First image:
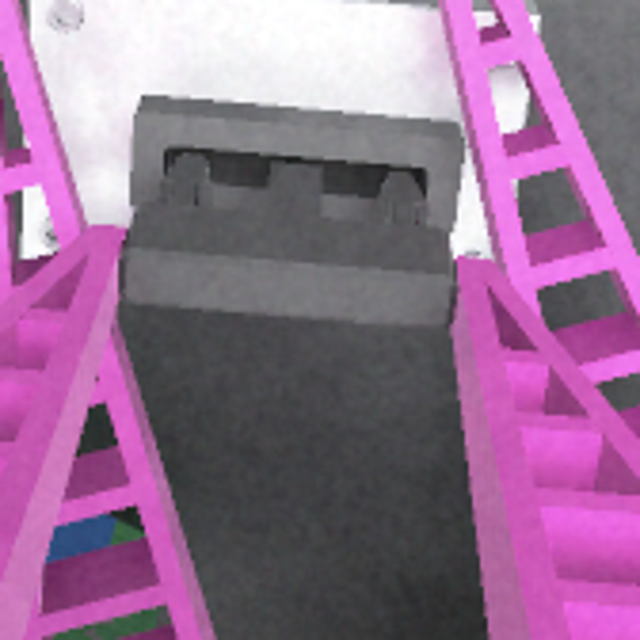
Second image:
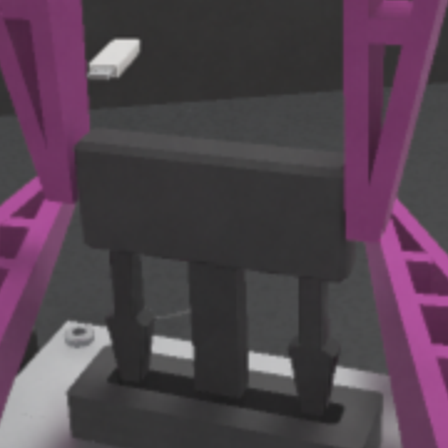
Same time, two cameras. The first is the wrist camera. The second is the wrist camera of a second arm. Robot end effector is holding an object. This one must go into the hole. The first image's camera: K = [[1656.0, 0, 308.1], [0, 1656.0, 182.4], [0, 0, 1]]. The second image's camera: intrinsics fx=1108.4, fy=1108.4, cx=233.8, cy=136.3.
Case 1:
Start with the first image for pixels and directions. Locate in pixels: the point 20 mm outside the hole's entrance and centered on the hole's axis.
[292, 226]
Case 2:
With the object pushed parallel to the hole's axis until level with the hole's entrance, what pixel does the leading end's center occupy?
[295, 174]
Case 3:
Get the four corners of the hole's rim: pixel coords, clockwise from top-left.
[164, 145], [430, 168], [425, 202], [162, 180]
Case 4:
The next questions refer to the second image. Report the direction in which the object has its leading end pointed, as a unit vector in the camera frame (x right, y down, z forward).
[0.04, 0.93, 0.38]
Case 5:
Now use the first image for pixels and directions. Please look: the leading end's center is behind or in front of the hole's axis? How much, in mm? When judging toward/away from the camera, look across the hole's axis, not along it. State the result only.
0 mm
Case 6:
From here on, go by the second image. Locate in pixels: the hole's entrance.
[222, 393]
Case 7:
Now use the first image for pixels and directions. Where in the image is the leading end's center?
[295, 176]
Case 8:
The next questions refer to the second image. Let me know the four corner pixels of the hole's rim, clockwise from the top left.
[118, 363], [347, 405], [338, 425], [104, 382]
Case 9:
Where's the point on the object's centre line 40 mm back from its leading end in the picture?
[210, 148]
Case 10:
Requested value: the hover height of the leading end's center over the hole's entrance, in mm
1 mm
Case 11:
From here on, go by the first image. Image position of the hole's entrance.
[296, 174]
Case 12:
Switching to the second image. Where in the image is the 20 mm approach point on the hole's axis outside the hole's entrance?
[217, 279]
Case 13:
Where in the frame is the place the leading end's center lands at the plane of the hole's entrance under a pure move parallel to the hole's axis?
[222, 393]
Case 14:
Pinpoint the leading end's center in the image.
[222, 389]
